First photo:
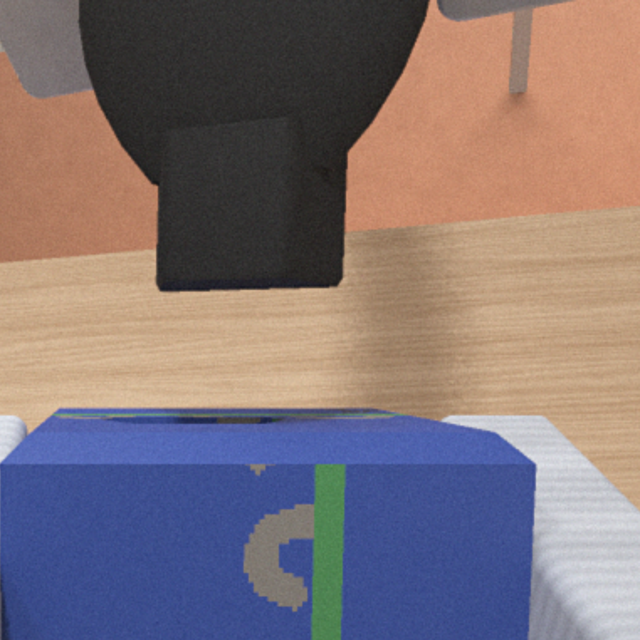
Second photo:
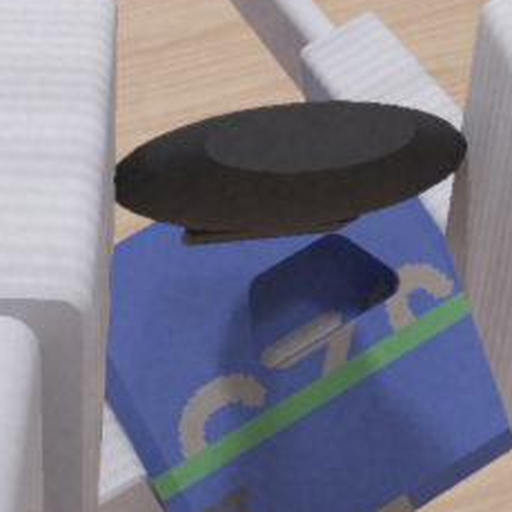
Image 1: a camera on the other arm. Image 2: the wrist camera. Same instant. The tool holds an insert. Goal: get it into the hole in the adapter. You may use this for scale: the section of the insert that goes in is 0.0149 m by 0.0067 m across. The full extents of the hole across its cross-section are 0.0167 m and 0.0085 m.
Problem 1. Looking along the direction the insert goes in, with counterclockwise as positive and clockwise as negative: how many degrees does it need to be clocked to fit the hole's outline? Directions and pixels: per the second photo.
24°
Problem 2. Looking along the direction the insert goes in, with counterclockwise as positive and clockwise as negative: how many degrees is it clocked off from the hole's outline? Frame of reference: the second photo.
-24°
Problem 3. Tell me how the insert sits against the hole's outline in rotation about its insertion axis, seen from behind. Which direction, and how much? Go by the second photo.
Clockwise, 24 degrees
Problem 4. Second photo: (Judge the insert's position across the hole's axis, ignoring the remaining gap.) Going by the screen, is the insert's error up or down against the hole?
The error is up on the screen.
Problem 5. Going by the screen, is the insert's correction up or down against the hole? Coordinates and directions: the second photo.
The correction is down on the screen.
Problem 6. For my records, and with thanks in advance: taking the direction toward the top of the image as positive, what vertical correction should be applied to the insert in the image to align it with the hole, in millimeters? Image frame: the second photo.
-7 mm
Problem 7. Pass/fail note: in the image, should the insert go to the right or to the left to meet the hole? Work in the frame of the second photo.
To the right
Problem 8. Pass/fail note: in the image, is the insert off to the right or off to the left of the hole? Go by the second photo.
Off to the left
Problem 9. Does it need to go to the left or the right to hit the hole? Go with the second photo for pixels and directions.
right
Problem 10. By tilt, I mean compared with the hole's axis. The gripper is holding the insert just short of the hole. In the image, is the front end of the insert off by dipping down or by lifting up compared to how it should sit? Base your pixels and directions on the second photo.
up
